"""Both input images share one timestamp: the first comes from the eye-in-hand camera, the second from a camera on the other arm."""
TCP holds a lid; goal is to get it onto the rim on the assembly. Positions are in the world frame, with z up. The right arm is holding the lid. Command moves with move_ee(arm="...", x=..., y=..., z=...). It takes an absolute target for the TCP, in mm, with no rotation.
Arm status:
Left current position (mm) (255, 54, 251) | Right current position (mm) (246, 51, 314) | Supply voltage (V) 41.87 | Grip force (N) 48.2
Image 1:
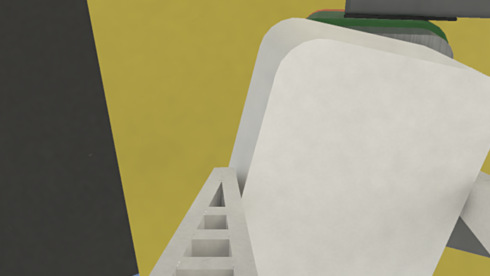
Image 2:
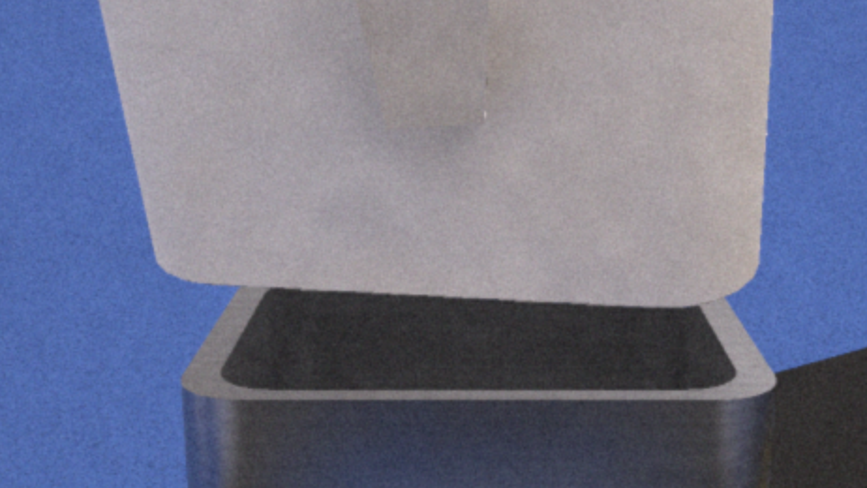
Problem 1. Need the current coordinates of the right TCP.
(246, 51, 314)
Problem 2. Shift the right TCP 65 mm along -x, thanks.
move_ee(arm="right", x=181, y=51, z=314)
